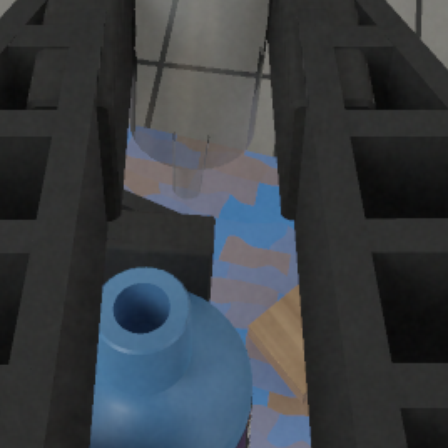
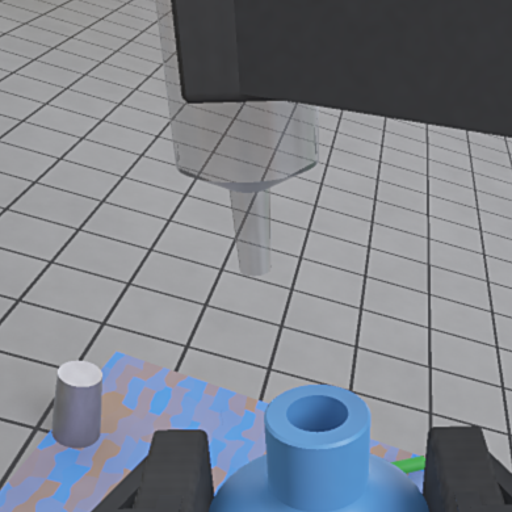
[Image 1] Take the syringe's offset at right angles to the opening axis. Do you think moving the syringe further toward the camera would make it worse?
No
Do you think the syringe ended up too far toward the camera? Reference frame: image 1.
No
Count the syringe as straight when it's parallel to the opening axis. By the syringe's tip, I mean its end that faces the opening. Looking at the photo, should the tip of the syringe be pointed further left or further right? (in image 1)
It should be pointed further right.
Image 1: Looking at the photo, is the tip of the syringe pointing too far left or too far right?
It's pointing too far left.
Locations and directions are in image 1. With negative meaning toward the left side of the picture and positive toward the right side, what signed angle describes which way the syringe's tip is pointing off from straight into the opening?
-3.5°
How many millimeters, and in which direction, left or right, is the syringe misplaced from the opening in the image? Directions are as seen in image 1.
7.3 mm, right
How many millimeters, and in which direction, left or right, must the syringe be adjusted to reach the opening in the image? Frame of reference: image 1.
7.3 mm, left
